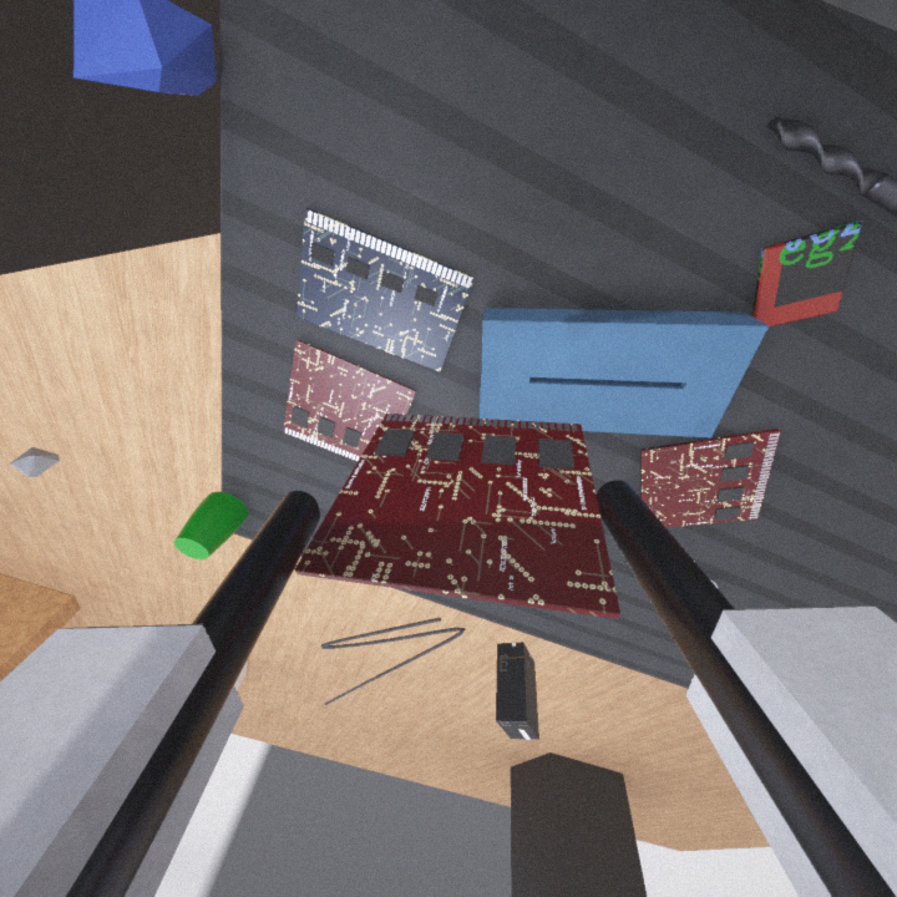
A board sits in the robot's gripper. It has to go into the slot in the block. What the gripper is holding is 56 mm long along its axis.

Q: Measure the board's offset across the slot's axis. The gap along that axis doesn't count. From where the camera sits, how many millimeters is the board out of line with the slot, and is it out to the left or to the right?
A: 42.4 mm, to the left
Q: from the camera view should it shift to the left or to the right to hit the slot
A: to the right
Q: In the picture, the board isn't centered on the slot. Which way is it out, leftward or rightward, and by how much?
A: Leftward, 42.4 mm
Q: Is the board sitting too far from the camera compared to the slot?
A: No
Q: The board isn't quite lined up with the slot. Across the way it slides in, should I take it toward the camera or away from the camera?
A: away
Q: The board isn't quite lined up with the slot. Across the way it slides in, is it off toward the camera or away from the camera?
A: toward
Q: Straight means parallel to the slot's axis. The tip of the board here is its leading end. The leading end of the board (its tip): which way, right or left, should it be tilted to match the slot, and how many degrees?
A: Left, 2.8°
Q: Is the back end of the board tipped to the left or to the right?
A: left
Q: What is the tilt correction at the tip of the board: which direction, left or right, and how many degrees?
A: Left, 2.8°
